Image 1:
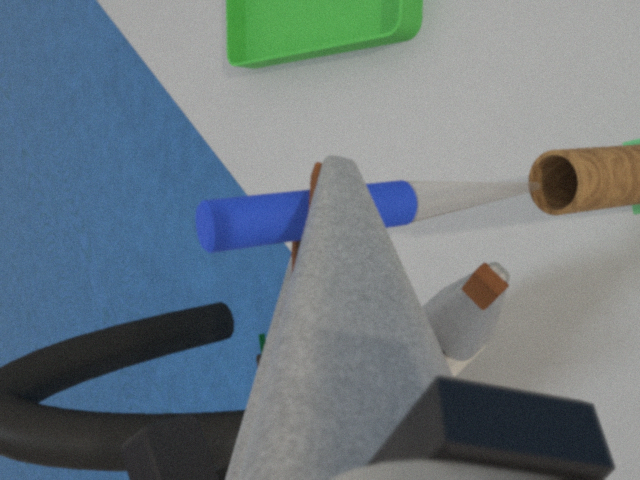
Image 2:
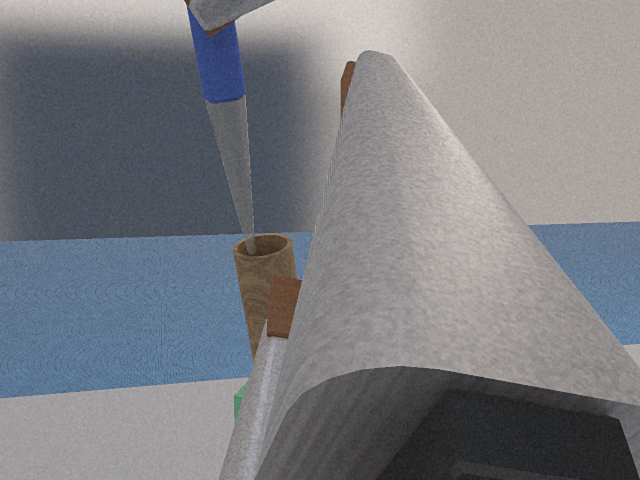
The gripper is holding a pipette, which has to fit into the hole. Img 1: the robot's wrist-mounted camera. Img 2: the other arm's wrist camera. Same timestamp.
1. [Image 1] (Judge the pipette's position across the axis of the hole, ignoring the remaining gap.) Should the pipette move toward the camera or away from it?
toward
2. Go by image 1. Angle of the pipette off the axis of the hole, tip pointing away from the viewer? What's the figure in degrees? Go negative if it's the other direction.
-1
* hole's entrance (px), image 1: (554, 182)
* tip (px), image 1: (537, 186)
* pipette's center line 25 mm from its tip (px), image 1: (472, 194)
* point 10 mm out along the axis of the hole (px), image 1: (529, 185)
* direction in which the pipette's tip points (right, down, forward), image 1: [0.89, -0.13, 0.45]
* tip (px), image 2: (252, 252)
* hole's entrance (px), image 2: (262, 245)
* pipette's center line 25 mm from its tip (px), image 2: (238, 175)
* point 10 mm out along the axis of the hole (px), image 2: (257, 215)
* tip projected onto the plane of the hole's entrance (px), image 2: (252, 253)
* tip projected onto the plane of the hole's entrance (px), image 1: (537, 186)
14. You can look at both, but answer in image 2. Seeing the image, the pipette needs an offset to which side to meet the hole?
The right
